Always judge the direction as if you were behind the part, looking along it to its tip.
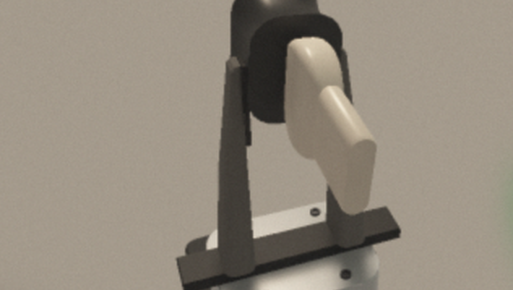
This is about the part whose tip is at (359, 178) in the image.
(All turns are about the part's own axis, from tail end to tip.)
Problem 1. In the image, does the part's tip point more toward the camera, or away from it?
Toward
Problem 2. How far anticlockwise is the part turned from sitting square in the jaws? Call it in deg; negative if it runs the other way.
4
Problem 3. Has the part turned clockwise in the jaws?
No
